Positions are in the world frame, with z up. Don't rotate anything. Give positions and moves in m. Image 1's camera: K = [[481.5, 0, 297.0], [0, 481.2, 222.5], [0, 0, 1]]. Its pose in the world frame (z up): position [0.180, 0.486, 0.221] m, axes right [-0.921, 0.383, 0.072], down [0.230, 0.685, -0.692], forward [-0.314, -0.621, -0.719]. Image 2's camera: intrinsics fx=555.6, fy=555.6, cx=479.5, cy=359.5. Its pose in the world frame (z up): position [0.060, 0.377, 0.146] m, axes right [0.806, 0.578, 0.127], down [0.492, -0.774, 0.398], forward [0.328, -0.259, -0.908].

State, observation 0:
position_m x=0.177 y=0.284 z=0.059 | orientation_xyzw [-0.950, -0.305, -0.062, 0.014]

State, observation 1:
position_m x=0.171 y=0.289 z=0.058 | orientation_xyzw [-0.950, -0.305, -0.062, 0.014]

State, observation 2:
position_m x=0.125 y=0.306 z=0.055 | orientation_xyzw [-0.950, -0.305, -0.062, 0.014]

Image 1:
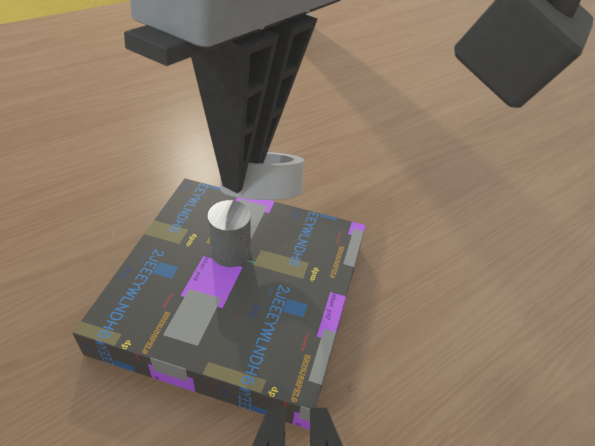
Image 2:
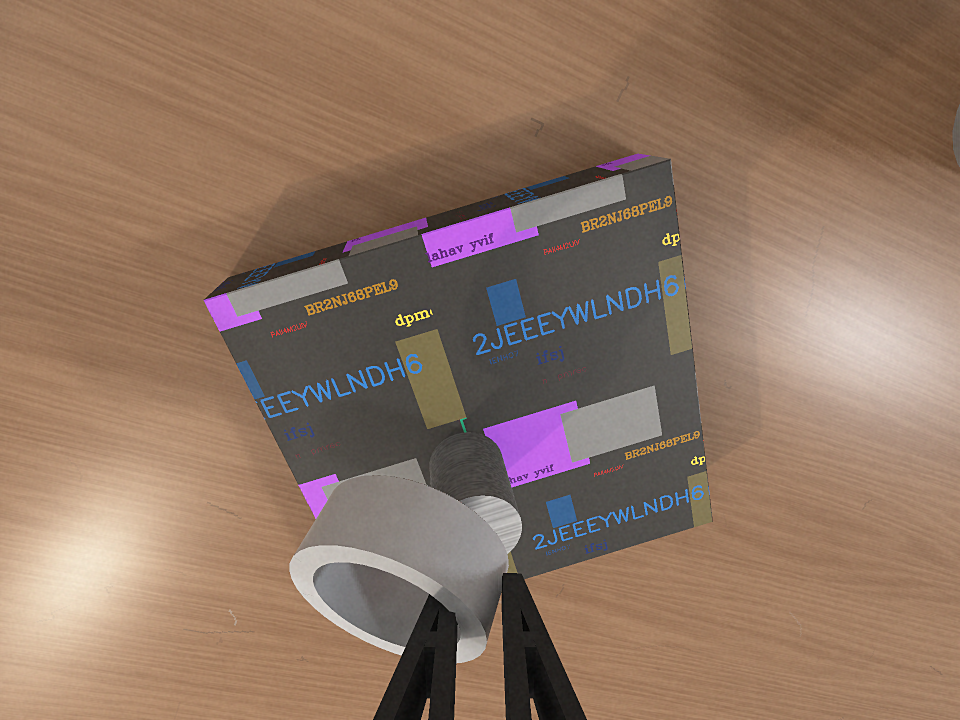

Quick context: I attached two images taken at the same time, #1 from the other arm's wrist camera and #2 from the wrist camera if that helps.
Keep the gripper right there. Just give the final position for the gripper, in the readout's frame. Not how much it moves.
x=0.125 y=0.306 z=0.055
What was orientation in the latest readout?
[-0.950, -0.305, -0.062, 0.014]
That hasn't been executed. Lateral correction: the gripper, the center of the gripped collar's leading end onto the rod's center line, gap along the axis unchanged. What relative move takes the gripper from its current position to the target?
x=0.019 y=0.001 z=0.000
